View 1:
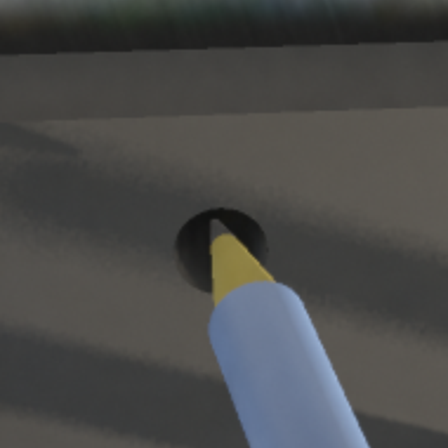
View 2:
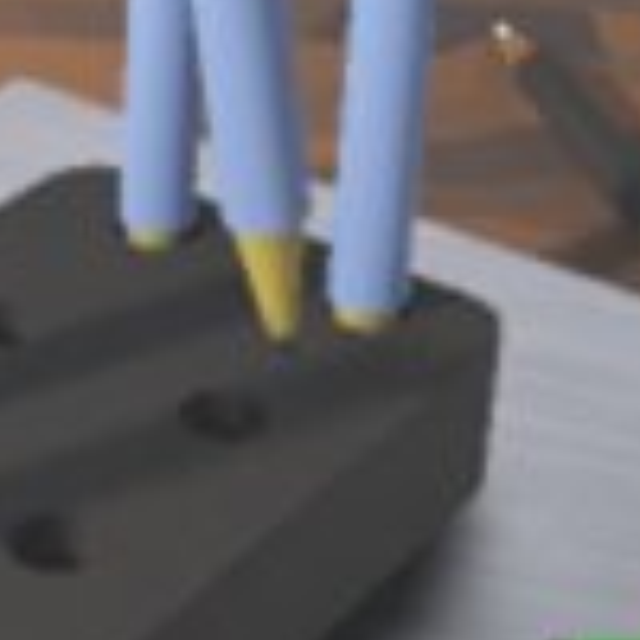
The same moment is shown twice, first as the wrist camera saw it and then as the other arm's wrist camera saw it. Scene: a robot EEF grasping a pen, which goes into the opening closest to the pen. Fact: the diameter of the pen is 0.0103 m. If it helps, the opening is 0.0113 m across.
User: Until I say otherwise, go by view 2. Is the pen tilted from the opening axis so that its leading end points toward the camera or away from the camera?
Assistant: Away

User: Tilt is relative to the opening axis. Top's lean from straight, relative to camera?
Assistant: 6° toward the camera.

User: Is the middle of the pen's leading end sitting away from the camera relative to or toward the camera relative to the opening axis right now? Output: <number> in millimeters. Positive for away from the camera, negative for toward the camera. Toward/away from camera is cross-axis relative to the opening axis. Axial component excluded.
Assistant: -3.5

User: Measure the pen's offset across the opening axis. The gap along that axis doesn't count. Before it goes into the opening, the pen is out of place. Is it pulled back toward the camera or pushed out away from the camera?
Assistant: Pulled back

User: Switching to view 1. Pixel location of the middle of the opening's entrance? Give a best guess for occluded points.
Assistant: [220, 251]

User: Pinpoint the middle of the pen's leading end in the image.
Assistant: [215, 223]

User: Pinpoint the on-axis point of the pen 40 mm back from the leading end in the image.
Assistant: [296, 419]

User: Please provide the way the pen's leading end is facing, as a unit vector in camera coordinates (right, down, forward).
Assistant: [-0.28, -0.40, 0.87]

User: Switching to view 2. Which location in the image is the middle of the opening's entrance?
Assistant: [223, 414]

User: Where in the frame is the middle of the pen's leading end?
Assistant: [287, 367]

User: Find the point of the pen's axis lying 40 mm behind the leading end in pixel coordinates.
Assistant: [250, 75]

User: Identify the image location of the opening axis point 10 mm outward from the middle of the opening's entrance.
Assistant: [228, 343]

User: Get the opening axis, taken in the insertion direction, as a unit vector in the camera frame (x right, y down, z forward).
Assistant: [-0.04, 0.91, 0.42]

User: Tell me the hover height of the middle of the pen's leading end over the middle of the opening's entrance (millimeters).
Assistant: 9.5 mm

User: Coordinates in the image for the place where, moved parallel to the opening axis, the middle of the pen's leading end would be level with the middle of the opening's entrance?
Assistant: [282, 435]

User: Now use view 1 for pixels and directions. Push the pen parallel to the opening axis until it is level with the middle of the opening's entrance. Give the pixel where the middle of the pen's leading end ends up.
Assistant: [213, 190]

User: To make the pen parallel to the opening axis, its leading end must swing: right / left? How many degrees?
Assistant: Right, 10°

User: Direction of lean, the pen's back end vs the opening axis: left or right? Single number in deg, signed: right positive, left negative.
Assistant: 10
